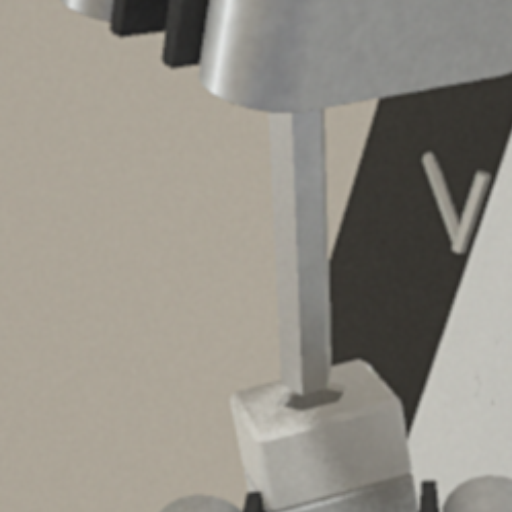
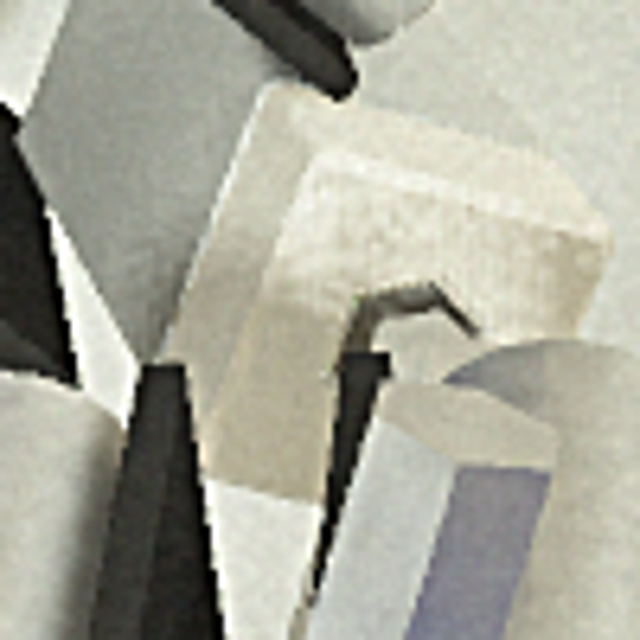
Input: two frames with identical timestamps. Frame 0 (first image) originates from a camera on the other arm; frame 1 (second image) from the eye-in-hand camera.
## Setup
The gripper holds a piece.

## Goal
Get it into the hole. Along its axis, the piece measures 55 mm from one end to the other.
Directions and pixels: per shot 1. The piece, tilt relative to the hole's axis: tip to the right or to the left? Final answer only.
left
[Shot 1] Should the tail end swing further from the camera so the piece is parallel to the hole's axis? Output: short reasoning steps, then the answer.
If it were straight, the piece would be seen about 69° from end-on
It's seen about 49° from end-on
Its tail end leans 69 - 49 = 20° nearer to the camera, so its tip points further from the camera
Answer: yes
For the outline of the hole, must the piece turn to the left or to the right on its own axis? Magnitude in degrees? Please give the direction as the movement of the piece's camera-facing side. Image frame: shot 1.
5° left
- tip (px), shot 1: (306, 380)
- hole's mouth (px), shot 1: (312, 395)
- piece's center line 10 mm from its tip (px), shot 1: (302, 257)
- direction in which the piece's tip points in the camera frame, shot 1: [-0.05, 0.78, 0.62]
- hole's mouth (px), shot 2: (409, 356)
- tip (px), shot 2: (424, 366)
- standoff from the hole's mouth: 1.1 mm
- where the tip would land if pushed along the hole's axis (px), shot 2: (412, 349)
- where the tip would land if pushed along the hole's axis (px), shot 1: (309, 396)
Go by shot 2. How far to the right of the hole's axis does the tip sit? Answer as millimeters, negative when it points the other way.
0.1
